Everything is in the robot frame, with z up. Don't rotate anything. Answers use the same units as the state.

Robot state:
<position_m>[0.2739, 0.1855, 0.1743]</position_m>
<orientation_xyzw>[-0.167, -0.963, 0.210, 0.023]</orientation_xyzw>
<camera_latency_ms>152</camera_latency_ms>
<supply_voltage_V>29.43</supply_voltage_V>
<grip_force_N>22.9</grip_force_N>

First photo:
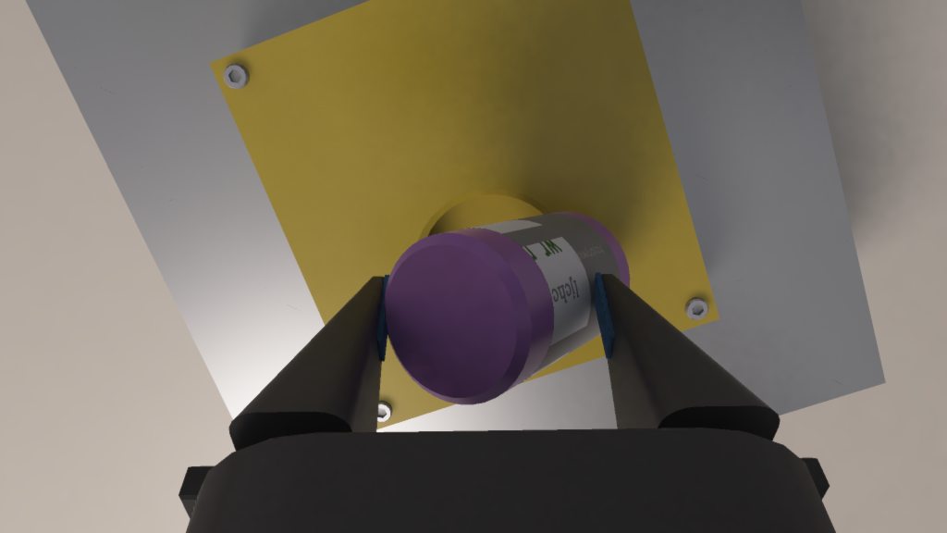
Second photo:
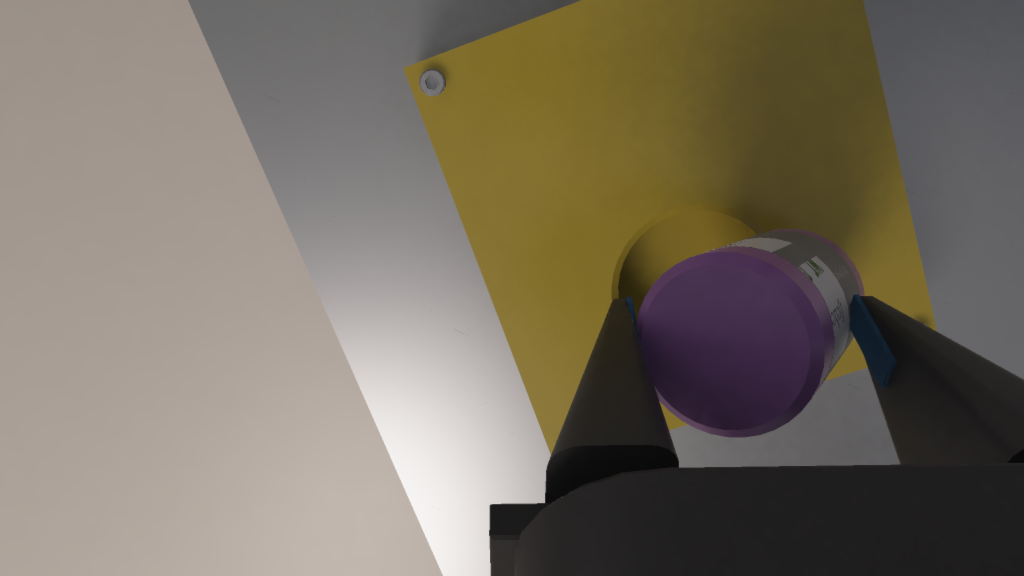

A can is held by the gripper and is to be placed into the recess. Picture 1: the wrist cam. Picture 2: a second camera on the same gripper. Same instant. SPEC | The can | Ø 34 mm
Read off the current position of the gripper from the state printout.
[0.2739, 0.1855, 0.1743]

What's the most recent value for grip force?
22.9 N
